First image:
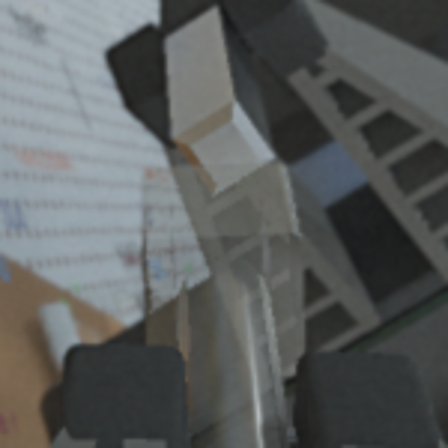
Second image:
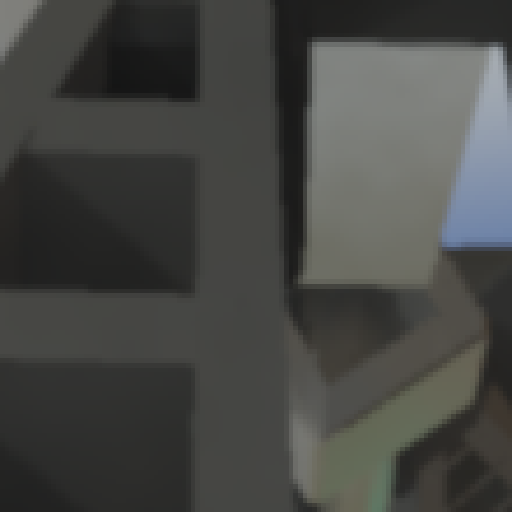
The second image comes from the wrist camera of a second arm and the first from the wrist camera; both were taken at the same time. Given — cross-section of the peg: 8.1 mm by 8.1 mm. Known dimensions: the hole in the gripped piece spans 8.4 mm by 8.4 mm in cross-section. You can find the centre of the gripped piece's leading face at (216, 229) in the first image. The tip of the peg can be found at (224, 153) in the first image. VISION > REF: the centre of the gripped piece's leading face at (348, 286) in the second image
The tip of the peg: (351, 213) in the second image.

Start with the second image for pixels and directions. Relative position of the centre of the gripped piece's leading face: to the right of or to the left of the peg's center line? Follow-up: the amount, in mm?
Right, 0.6 mm
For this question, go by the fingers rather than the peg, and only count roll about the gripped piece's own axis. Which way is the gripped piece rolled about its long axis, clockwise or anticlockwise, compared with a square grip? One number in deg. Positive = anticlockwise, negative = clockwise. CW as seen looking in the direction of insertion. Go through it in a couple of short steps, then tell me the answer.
Across its leading end, its midline runs from (257, 344) to (436, 230)
Square in the fingers, that would run from (263, 353) to (430, 222)
So it's rolled about 5° anticlockwise
Answer: 5
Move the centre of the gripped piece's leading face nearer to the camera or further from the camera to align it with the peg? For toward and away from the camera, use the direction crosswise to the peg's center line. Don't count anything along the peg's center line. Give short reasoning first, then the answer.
Leading end at (348, 286), peg at (351, 213)
Gap along the axis ≈ 20.5 mm
Pushed straight on, it lands at (368, 176)
Its miss has a component of 40.8 px further from the camera
Scale that way ≈ 18.41 px/mm
Offset = 40.8 / 18.41 = 2.2 mm
Answer: Nearer
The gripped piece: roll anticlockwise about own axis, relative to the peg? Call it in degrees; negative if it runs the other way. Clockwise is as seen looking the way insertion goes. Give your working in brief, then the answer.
Across its leading end, its midline runs from (257, 344) to (436, 230)
Matched to the peg, that would run from (243, 284) to (454, 288)
So it's rolled about 31° clockwise
Answer: -31
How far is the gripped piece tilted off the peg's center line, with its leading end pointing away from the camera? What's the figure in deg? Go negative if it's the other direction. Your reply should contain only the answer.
1
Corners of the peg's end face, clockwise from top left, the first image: (189, 146), (232, 120), (259, 159), (217, 185)
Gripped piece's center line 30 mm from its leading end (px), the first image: (234, 424)
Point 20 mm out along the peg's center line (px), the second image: (332, 318)
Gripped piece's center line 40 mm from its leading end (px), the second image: (335, 460)
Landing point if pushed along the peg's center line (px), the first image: (206, 143)
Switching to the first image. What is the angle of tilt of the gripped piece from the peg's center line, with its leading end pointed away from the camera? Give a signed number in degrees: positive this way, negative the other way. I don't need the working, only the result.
-2
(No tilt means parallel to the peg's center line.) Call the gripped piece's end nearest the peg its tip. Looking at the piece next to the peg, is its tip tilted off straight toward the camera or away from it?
Its tip is tilted off toward the camera.
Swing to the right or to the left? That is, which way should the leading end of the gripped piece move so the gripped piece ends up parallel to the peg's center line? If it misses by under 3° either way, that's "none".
none
